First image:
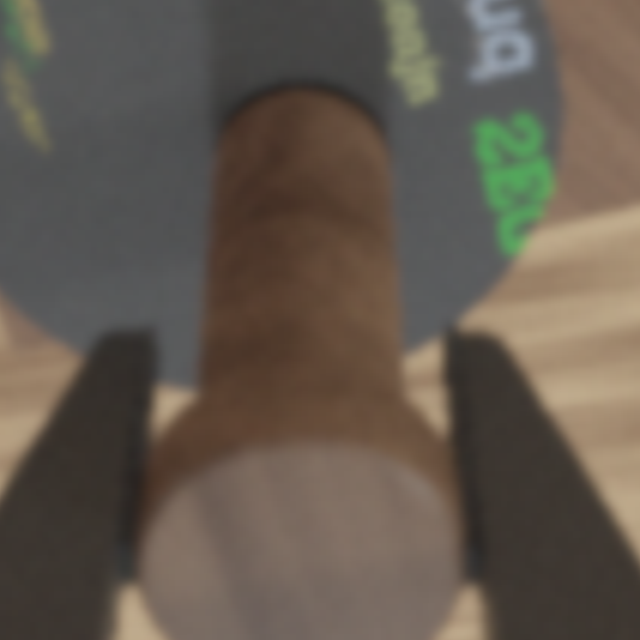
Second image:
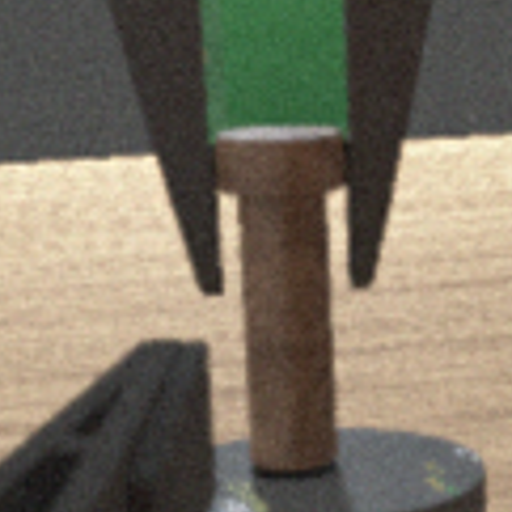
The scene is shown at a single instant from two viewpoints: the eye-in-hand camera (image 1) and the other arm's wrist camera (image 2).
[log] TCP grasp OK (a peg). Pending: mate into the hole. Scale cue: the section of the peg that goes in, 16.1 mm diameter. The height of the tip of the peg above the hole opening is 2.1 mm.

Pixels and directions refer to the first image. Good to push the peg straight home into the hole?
Yes. It's lined up and straight, so slide it straight in.
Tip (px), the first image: (301, 171)
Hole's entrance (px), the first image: (302, 161)
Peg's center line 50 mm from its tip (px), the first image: (300, 495)
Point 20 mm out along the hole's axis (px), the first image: (302, 270)
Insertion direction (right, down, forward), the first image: [0.00, -0.55, 0.84]
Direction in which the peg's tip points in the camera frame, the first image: [0.00, -0.55, 0.84]
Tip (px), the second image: (294, 456)
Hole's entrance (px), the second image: (294, 467)
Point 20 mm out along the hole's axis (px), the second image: (289, 362)
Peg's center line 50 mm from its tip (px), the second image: (281, 186)
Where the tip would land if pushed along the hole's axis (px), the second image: (294, 467)
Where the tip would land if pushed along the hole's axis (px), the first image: (301, 161)
